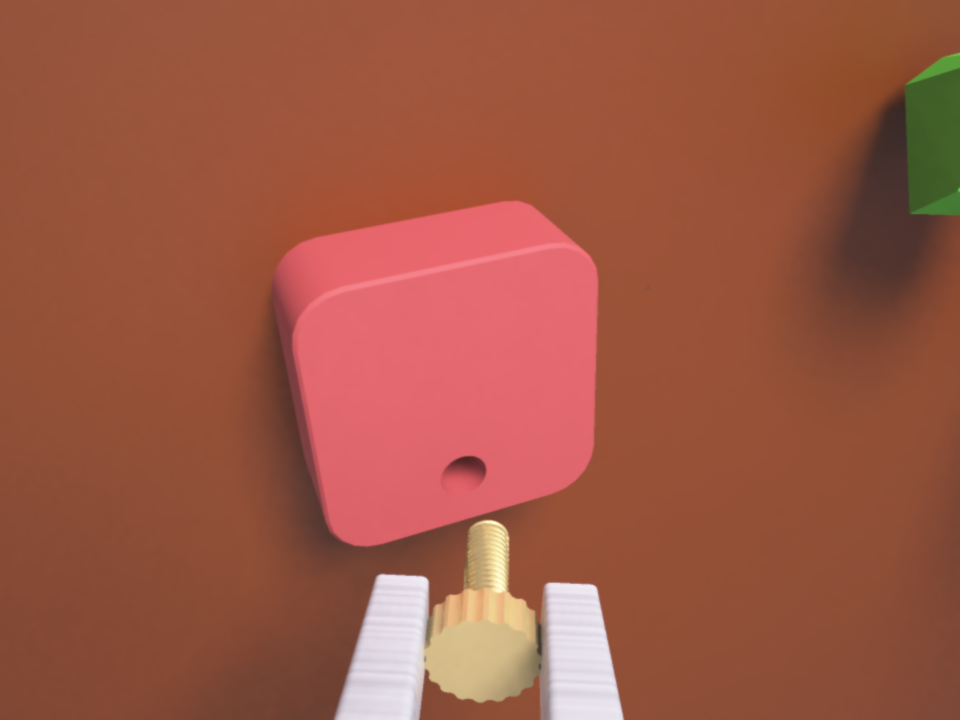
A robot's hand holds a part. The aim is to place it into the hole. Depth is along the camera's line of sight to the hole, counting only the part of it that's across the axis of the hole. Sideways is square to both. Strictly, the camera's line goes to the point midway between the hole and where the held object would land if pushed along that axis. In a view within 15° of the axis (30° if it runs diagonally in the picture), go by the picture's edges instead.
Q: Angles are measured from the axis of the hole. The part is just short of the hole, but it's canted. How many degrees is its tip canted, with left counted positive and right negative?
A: -20°
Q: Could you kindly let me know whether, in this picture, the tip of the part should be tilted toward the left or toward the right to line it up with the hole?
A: The tip should be tilted toward the left.
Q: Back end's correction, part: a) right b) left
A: a
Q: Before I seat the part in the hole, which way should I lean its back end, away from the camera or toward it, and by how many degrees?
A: Away from the camera, by 10 degrees.
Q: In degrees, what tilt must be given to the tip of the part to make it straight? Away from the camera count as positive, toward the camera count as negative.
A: -10°
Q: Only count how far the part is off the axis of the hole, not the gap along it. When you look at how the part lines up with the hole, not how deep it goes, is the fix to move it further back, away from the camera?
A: No
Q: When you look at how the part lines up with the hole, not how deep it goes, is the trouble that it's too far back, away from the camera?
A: Yes
